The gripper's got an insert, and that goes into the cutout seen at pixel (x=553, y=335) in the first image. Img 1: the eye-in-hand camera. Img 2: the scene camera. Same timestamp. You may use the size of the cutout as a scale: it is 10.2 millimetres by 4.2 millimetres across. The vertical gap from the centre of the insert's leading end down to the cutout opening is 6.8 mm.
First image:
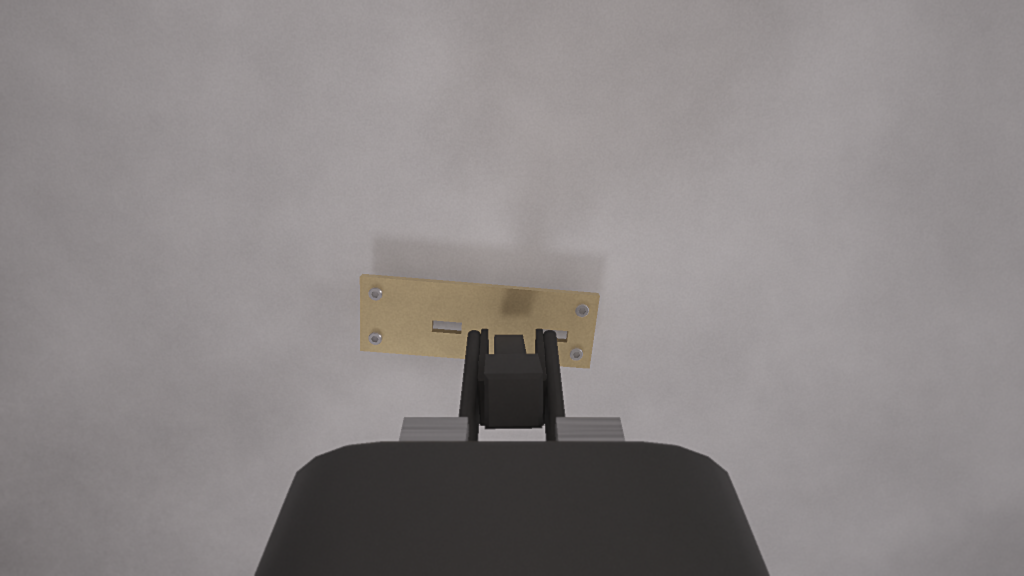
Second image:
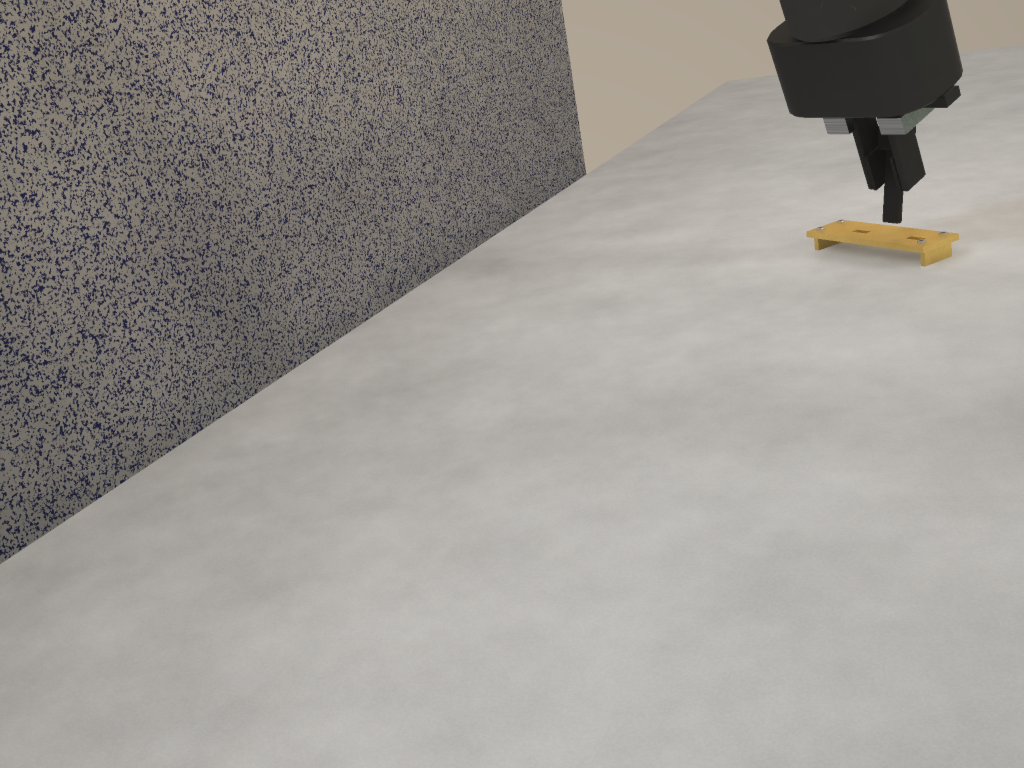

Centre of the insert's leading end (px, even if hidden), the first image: (508, 339)
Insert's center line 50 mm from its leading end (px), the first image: (513, 394)
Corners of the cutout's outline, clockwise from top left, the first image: (539, 328), (568, 331), (567, 342), (537, 340)
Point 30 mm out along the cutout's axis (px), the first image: (561, 375)
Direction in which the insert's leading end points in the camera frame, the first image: [-0.03, -0.16, 0.99]
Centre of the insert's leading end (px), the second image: (891, 222)
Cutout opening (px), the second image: (915, 238)
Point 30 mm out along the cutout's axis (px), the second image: (913, 181)
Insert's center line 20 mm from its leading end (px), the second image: (894, 184)
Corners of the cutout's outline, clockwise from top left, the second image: (905, 238), (910, 236), (926, 238), (921, 240)
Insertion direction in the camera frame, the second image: [0.16, 0.93, 0.33]
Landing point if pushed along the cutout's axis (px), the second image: (892, 235)
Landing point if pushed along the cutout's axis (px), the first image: (508, 331)

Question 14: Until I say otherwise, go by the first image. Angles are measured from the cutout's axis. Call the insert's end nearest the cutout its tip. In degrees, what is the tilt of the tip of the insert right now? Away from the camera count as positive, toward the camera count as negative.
+8°

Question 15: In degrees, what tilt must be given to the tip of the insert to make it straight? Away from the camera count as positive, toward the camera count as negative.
-8°

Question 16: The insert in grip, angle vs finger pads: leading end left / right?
Left

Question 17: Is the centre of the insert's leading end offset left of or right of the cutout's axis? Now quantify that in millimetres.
Left, 15 mm

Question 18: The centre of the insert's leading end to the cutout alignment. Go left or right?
Right

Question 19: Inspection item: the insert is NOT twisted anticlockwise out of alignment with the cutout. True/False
False

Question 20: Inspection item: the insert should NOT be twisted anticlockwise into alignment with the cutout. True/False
True

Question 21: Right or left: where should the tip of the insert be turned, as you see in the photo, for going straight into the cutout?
right

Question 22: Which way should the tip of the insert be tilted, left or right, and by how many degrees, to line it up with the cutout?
Right, 2 degrees

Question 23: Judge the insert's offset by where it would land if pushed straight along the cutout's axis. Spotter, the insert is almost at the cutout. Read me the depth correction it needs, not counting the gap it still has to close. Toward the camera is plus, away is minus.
-3 mm

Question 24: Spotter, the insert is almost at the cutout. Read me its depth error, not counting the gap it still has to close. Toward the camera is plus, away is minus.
+3 mm
